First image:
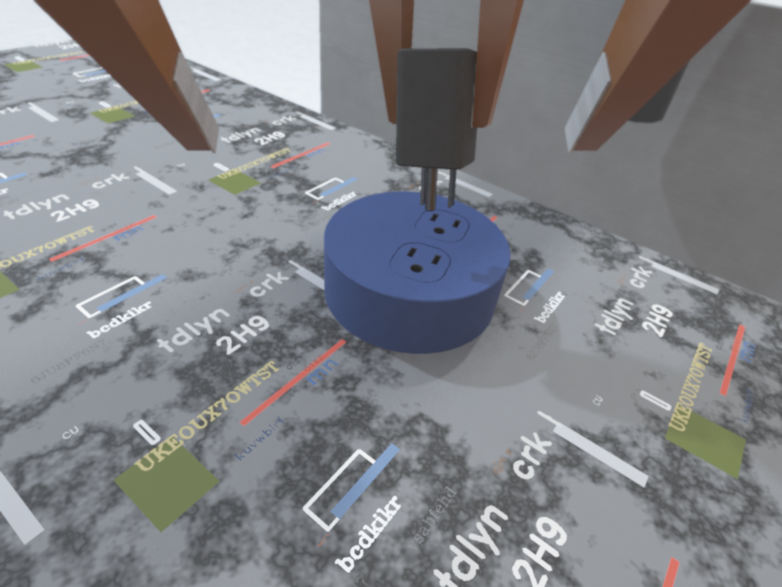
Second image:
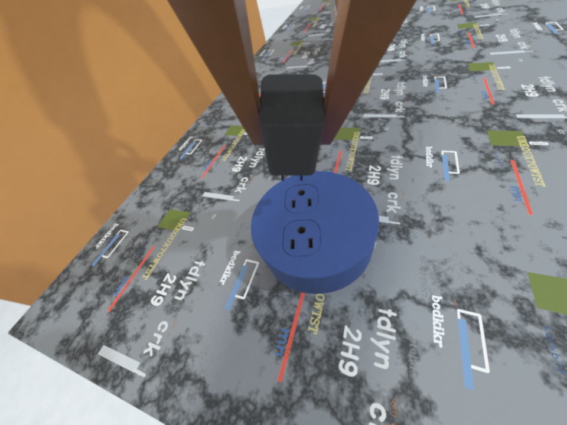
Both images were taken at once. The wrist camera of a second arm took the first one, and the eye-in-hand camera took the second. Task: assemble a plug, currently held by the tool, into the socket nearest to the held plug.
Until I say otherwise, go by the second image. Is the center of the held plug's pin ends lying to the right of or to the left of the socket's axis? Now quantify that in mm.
Left, 2 mm

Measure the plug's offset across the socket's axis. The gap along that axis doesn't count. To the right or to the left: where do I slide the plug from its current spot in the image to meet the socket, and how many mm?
To the right, 2 mm

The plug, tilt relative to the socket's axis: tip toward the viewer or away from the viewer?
Away
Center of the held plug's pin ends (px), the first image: (433, 207)
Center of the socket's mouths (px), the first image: (420, 261)
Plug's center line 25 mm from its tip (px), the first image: (436, 148)
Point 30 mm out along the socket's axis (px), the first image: (429, 207)
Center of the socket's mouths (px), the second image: (301, 198)
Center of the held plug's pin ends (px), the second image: (292, 170)
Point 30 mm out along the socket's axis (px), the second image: (295, 171)
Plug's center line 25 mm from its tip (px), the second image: (292, 148)
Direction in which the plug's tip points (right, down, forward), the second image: [0.00, 0.35, 0.94]
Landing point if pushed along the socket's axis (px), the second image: (298, 198)
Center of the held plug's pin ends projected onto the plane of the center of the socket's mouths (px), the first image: (424, 262)
